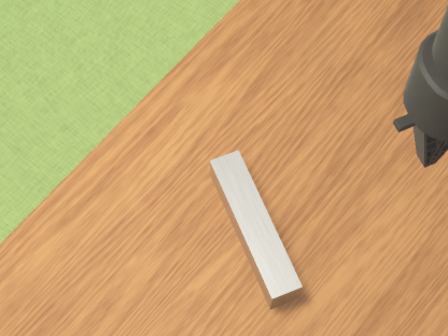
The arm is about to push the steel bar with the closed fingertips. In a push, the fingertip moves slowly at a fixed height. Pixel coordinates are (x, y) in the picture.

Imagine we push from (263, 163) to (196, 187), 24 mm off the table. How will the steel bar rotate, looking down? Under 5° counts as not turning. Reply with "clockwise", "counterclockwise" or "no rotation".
counterclockwise

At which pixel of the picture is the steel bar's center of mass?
(254, 228)

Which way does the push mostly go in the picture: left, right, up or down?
left
